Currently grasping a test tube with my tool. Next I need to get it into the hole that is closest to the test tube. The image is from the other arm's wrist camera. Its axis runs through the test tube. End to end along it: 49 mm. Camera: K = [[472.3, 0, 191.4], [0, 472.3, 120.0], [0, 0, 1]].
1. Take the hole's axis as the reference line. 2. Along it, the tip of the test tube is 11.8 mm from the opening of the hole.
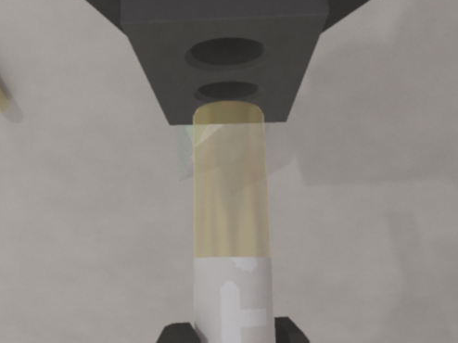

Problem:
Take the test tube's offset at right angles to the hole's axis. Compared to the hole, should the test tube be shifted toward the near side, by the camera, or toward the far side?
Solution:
Toward the far side, 4.3 mm.

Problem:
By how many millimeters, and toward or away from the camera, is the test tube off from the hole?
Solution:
4.3 mm toward the camera.

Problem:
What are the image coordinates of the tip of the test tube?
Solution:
(228, 111)

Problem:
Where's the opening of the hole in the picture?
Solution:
(227, 56)

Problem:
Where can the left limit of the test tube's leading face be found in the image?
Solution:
(196, 111)

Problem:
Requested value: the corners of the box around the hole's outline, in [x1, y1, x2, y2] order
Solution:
[190, 40, 264, 70]

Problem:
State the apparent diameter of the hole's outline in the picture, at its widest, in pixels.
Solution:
74

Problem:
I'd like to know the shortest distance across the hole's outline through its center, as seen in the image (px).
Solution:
30

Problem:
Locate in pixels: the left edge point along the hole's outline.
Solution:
(190, 58)

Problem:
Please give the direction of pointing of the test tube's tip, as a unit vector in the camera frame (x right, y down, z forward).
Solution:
[-0.01, -0.96, 0.28]

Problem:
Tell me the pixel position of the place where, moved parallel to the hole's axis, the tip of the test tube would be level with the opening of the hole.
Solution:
(226, 47)

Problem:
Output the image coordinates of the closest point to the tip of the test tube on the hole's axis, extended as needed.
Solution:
(229, 118)
